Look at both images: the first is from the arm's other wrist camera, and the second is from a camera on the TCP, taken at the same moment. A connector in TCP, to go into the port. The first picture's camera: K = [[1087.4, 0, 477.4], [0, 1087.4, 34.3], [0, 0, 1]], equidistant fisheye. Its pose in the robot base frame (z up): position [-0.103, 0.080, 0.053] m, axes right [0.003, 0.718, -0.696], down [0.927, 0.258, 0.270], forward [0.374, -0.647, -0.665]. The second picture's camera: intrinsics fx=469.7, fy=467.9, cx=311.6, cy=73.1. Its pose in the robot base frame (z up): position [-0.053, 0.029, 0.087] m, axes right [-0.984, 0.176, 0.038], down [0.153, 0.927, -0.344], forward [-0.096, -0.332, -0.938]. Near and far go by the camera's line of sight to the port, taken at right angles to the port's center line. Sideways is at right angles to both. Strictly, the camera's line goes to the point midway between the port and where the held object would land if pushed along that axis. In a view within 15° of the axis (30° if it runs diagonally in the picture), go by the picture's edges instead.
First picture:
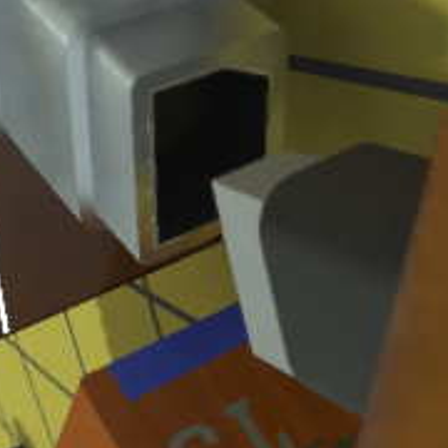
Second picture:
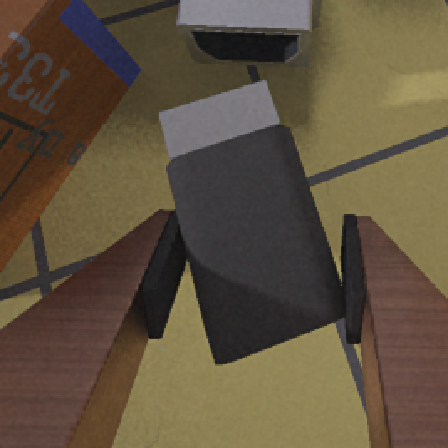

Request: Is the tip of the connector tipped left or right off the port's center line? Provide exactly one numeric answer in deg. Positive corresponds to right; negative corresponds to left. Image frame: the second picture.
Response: -20.4

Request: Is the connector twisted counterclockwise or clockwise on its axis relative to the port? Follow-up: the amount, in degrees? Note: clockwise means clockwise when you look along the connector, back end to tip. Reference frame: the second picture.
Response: counterclockwise, 0.6°

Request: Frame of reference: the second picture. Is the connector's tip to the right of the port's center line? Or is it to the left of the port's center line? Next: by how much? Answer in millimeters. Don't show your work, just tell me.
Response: left, 4.5 mm

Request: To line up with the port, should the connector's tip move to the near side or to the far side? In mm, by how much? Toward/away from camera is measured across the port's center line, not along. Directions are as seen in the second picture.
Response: near side, 1.8 mm

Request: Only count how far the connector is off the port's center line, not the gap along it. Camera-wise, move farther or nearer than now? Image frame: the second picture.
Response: Nearer
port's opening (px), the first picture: (212, 150)
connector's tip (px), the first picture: (286, 242)
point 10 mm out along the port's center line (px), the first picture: (268, 201)
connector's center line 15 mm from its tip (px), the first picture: (383, 284)
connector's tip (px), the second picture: (219, 105)
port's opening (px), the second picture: (248, 47)
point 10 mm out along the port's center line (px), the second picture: (244, 96)
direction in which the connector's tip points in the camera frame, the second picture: [-0.32, -0.90, 0.31]
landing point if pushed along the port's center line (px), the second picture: (224, 49)
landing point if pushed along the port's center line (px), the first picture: (220, 181)

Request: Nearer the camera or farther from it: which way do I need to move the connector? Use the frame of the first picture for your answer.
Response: Nearer the camera.

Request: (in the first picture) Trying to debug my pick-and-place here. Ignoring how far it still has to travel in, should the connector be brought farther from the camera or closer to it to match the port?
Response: Closer
